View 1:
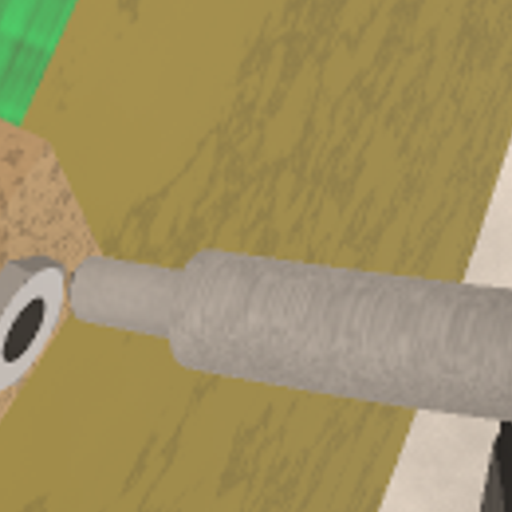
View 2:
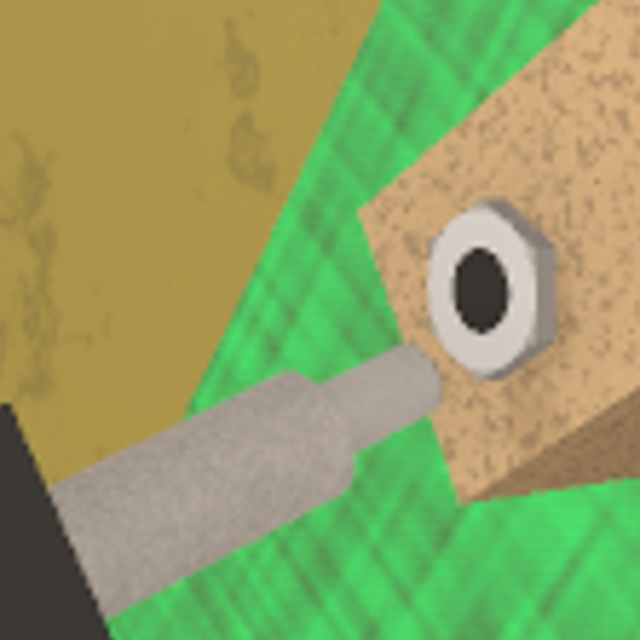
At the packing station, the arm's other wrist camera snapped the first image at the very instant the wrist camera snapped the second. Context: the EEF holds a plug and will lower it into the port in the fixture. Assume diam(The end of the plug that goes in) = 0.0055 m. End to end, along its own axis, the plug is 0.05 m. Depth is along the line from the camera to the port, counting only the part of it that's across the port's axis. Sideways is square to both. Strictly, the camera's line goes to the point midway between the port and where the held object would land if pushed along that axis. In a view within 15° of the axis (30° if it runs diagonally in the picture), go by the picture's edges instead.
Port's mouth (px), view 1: (23, 330)
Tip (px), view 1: (81, 286)
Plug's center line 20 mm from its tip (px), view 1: (305, 326)
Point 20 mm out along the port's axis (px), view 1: (234, 436)
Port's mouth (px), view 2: (480, 290)
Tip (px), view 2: (424, 373)
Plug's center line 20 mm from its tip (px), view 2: (209, 486)
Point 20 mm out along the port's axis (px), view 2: (261, 306)
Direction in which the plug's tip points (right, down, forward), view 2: [0.83, -0.35, 0.44]
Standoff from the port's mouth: 4 mm
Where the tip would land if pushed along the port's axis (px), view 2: (463, 370)
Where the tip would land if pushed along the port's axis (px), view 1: (42, 267)
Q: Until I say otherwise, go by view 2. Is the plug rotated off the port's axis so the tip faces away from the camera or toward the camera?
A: Toward
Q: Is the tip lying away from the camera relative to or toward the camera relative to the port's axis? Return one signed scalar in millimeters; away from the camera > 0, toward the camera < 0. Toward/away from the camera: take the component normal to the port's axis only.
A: 3
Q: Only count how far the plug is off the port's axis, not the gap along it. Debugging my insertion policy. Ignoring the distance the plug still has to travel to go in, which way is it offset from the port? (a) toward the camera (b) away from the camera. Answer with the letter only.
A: b
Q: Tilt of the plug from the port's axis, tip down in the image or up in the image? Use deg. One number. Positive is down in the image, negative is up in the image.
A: -18
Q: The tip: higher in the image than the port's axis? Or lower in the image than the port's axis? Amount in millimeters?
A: Lower, 6 mm
